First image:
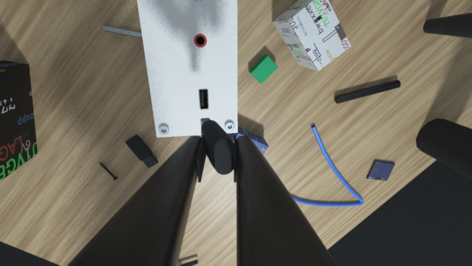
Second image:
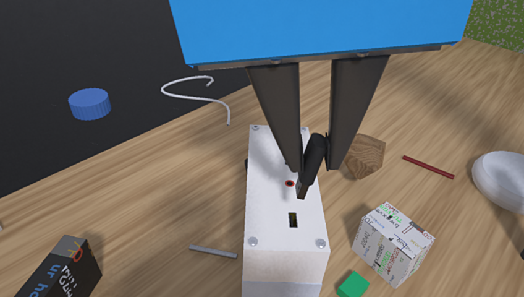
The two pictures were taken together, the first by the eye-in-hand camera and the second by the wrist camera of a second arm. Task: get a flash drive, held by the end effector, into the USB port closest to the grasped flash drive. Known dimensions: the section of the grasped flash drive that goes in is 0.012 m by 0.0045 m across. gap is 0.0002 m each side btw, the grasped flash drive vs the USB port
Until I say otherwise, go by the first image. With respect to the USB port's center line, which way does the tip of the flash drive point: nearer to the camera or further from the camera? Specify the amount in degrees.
Further, 5°
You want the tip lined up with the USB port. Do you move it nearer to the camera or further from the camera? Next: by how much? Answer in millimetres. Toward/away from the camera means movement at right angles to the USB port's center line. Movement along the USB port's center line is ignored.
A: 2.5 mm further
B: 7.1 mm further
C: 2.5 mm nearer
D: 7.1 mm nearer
D
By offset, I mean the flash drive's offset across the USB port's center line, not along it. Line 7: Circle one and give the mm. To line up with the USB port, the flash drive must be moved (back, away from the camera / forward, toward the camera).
Forward, toward the camera, 7.1 mm
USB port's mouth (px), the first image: (203, 99)
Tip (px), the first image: (205, 129)
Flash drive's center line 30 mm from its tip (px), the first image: (219, 149)
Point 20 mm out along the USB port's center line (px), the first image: (204, 108)
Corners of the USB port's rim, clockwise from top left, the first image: (199, 89), (207, 89), (208, 108), (200, 108)
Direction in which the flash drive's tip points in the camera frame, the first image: [-0.31, -0.29, 0.91]
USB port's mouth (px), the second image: (292, 220)
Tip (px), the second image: (299, 192)
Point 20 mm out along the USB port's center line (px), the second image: (296, 199)
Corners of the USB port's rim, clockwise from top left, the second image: (288, 212), (295, 213), (297, 227), (289, 227)
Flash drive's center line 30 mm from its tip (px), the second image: (314, 152)
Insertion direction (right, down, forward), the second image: [-0.05, 0.78, 0.63]
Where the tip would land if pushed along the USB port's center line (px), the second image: (293, 228)
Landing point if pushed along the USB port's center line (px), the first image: (204, 110)
